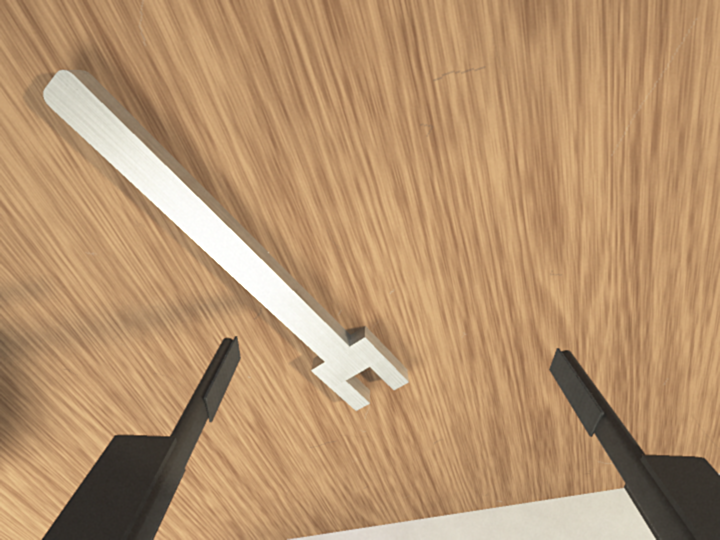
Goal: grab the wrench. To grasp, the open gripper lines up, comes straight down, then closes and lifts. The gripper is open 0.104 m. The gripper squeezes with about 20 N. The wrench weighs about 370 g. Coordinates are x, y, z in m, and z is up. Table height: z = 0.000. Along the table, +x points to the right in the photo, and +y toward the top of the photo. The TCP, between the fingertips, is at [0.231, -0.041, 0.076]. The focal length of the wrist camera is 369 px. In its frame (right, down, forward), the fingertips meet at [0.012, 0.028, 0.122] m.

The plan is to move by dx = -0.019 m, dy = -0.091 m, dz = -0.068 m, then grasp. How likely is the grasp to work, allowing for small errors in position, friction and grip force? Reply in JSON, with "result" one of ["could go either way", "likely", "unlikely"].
{"result": "could go either way"}
